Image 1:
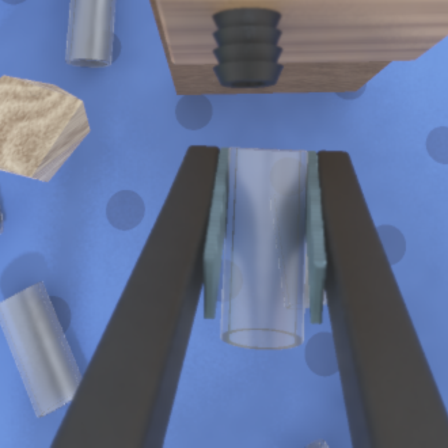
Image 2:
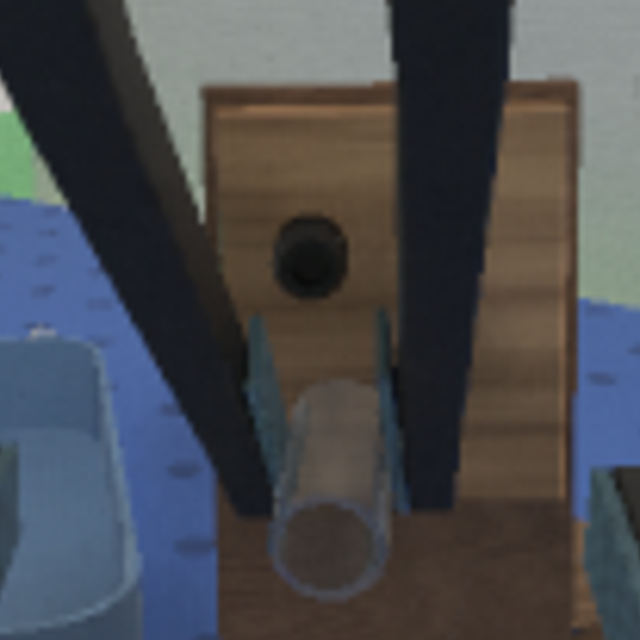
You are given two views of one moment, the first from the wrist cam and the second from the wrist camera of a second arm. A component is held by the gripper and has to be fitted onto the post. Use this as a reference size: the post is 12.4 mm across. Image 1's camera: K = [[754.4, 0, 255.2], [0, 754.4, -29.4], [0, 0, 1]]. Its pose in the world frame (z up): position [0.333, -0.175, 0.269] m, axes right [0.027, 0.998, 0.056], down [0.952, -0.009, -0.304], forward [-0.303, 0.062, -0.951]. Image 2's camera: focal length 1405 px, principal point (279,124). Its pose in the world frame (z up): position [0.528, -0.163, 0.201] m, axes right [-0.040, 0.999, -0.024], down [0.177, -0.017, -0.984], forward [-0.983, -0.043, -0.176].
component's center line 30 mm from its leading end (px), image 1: (262,311)
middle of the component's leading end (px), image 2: (342,424)
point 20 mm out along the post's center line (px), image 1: (251,204)
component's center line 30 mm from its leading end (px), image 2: (329,528)
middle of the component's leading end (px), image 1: (268,148)
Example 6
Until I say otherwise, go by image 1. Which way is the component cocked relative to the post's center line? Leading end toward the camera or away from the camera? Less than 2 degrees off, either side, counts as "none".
toward
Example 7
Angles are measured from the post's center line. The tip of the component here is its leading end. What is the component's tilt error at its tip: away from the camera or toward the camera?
The tip is off by 5° toward the camera.
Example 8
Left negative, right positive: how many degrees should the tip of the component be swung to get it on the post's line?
-4°
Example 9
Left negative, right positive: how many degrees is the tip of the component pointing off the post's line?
4°
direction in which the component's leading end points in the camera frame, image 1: [0.04, -0.97, 0.22]
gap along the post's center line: 9 mm
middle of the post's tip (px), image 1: (248,84)
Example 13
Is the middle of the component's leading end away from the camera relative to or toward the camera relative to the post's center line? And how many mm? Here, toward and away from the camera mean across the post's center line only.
away, 23 mm
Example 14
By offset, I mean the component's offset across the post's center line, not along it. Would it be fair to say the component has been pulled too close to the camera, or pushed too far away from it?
pushed
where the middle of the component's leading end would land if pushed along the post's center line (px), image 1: (266,101)
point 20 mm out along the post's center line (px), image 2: (307,307)
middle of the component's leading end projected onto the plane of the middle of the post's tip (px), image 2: (341,401)
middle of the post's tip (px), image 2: (309,269)
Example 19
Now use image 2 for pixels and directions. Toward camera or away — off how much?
22 mm away from the camera.
